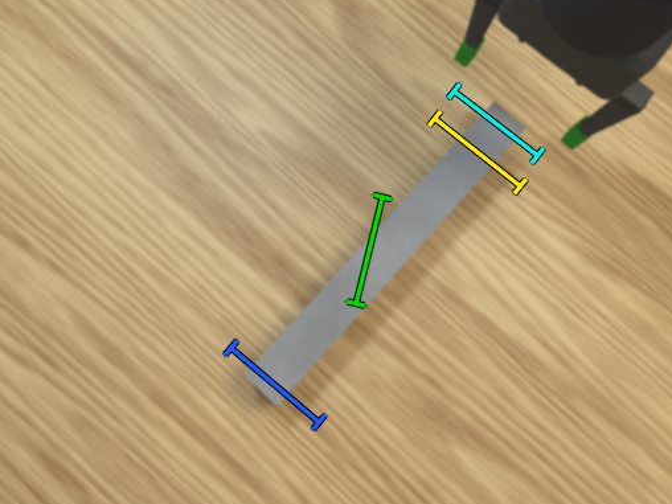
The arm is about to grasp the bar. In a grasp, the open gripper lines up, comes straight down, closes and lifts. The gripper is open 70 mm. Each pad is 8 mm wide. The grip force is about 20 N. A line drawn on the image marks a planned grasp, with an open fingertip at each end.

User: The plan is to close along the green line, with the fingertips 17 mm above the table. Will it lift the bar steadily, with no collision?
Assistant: No.
